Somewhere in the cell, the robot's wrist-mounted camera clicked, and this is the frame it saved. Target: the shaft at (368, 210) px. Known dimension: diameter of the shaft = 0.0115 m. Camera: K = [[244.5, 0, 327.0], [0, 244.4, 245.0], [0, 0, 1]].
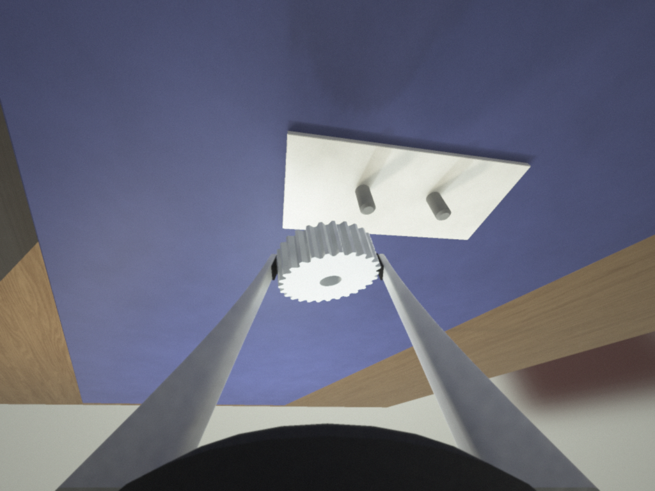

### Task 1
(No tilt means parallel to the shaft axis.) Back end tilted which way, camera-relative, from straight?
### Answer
Away from the camera.
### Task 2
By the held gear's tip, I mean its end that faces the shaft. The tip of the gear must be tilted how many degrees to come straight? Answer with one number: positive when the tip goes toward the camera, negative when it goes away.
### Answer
-8.0°
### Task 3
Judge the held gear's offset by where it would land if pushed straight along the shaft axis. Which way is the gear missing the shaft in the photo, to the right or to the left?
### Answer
It's missing it to the left.
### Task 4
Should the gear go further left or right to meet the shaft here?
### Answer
right
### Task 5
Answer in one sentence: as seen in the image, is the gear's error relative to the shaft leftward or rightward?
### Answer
Its error is leftward.
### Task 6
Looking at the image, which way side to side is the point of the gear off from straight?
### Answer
Left
